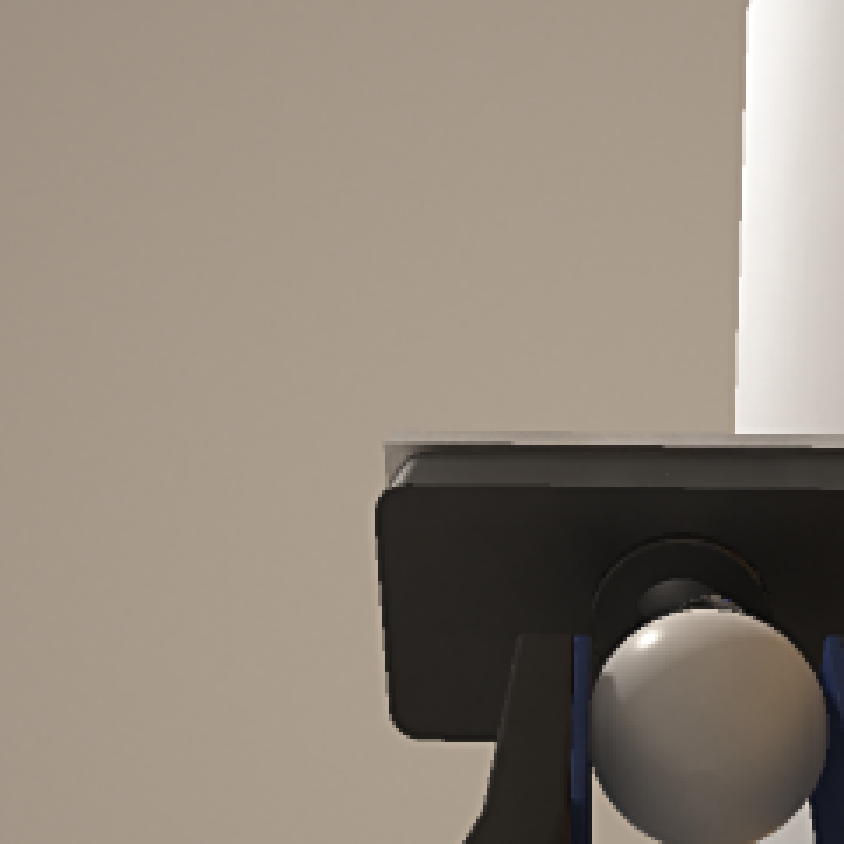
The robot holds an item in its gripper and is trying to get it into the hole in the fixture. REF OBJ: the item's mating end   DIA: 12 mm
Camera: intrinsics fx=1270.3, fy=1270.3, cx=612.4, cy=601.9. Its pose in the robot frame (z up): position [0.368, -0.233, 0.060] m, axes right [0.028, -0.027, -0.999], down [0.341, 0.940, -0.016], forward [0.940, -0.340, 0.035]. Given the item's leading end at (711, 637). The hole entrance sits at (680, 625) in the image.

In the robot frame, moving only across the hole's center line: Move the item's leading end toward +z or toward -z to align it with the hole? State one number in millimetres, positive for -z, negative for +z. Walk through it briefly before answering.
Move to the right ≈ -3.8 mm, along [-0.05, -0.05, -1.00]
Move further from the camera ≈ -1.7 mm, along [0.68, 0.73, -0.07]
z: -3.8 × -1.0 + -1.7 × -0.07 = 3.9 mm
Answer: -3.9

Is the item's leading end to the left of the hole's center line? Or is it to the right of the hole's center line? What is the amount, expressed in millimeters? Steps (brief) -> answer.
Leading end at (711, 637), hole at (680, 625)
Gap along the axis ≈ 0.6 mm
Pushed straight in, it lands at (711, 635)
Its miss has a component of 29.9 px to the right
Scale that way ≈ 7.83 px/mm
Offset = 29.9 / 7.83 = 3.8 mm
Answer: right, 3.8 mm

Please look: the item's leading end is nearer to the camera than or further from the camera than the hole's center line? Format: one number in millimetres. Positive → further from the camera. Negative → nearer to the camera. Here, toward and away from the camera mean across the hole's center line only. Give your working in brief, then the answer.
Leading end at (711, 637), hole at (680, 625)
Gap along the axis ≈ 0.6 mm
Pushed straight in, it lands at (711, 635)
Its miss has a component of 11.8 px further from the camera
Scale that way ≈ 7.11 px/mm
Offset = 11.8 / 7.11 = 1.7 mm
Answer: 1.7

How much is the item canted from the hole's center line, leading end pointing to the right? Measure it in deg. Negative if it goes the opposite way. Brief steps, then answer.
Leading end at (711, 637)
30 mm back along its center line: (706, 741)
If it were straight, that would be at (720, 756)
The difference has a component of 13.6 px to the left
At about 9.47 px/mm, that's 13.6 / 9.47 = 1.4 mm
Its back end leans asin(1.4 / 30) = 3° that way, so its leading end points to the right
Answer: 3

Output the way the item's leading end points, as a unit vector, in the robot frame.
[0.77, -0.64, -0.05]

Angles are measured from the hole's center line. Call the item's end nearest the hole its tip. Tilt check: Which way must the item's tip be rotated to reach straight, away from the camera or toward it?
The tip must be rotated 4° toward the camera.

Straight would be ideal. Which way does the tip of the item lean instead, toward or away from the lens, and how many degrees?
Away from the lens, 4°

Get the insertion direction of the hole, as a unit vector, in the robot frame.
[0.73, -0.68, 0.00]

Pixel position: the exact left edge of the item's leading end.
(666, 639)

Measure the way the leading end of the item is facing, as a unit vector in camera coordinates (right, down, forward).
[0.09, -0.34, 0.94]

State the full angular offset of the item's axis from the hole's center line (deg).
5 degrees
